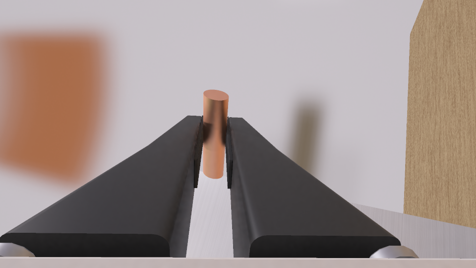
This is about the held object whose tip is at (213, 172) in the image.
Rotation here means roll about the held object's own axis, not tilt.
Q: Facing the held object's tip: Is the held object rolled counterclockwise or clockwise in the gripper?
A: Counterclockwise
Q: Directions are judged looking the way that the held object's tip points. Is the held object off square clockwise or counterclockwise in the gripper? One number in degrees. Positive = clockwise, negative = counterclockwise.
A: 25
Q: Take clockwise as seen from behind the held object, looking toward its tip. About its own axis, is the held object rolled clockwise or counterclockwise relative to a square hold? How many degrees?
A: Clockwise, 25°
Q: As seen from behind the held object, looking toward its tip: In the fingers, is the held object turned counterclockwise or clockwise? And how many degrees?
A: Clockwise, 25°
